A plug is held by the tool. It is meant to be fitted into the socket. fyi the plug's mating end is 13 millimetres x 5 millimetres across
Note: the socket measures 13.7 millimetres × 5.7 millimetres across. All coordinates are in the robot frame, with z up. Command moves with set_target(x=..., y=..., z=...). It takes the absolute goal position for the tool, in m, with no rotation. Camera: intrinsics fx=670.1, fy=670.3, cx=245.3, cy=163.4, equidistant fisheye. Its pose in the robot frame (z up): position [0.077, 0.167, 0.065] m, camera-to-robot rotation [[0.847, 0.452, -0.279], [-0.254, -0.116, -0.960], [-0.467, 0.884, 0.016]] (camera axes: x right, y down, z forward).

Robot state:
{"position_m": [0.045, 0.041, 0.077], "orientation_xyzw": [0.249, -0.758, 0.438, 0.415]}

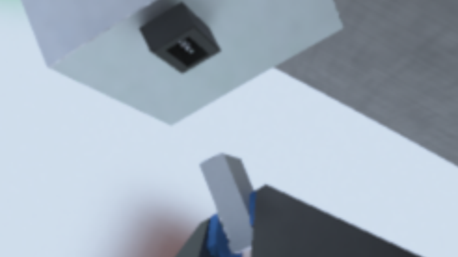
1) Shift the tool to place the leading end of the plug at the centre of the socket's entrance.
set_target(x=0.025, y=0.034, z=0.060)
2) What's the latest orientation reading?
[0.249, -0.758, 0.438, 0.415]
